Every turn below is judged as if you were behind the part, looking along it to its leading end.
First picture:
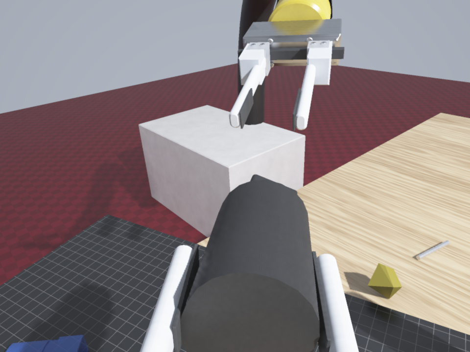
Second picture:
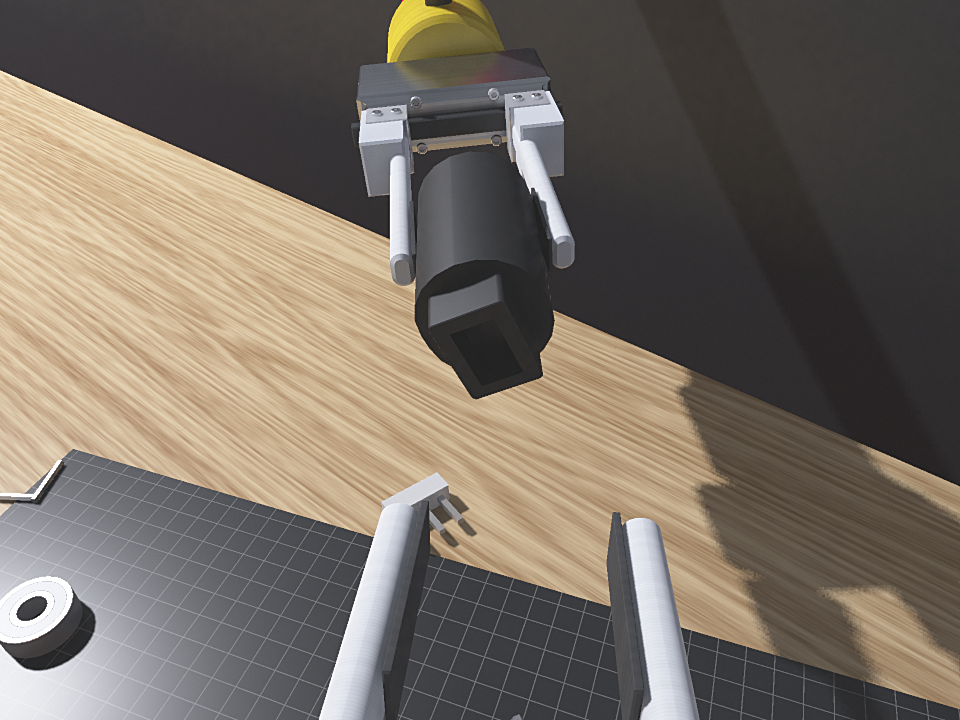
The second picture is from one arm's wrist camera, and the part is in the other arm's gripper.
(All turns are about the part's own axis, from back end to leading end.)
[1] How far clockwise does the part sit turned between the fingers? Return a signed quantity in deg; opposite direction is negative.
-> 20
